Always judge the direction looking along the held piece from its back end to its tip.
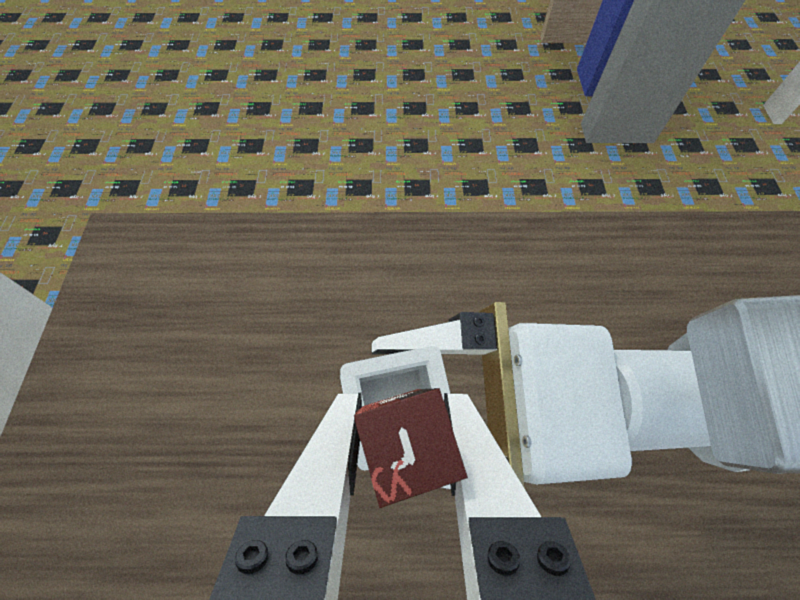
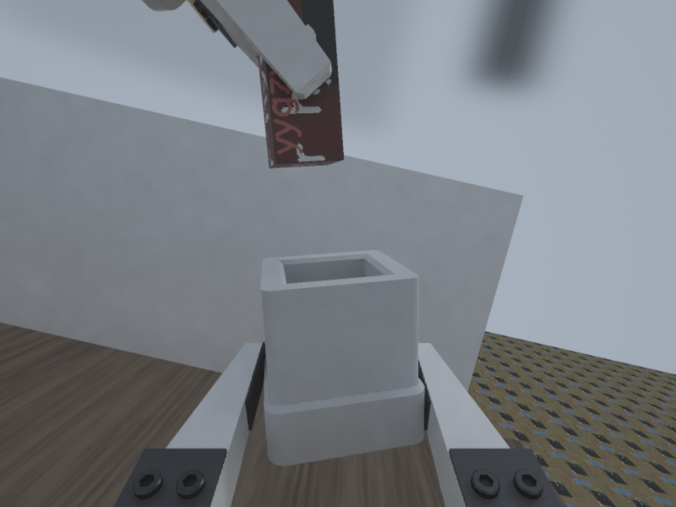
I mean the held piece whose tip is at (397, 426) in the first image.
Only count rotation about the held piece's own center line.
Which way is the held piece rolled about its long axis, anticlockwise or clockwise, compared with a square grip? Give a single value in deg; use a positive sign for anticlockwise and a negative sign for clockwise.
17
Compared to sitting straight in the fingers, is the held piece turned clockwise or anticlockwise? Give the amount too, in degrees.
anticlockwise, 17°
